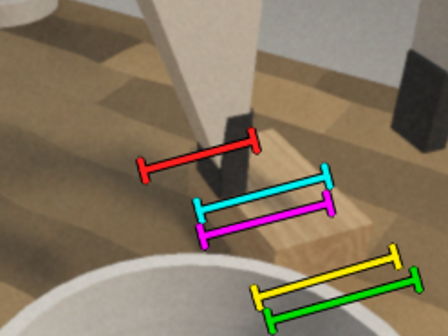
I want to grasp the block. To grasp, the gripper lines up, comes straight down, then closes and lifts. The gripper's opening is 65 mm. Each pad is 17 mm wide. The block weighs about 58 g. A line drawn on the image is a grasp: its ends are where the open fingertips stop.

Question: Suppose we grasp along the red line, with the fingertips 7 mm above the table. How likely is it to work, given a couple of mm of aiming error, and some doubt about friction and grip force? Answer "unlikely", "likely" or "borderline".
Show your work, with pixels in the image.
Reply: Open fingertips: [143, 170] and [254, 140]
Way in: clear.
Between the pads: nothing. They close 10 mm to the side of it.
Answer: unlikely
